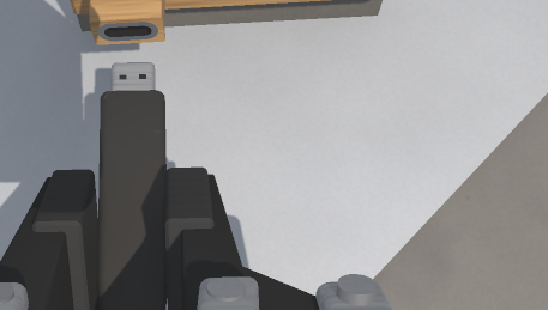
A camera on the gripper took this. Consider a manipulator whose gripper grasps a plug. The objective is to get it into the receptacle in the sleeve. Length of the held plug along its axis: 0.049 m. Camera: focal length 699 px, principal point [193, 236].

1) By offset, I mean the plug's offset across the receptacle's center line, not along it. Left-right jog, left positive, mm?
1 mm
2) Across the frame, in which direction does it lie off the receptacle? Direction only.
right
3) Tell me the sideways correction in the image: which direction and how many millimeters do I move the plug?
Left, 1 mm
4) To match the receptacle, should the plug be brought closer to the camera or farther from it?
Closer
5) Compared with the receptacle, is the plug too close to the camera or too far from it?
Too far
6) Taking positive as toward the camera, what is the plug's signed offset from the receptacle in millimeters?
-5 mm
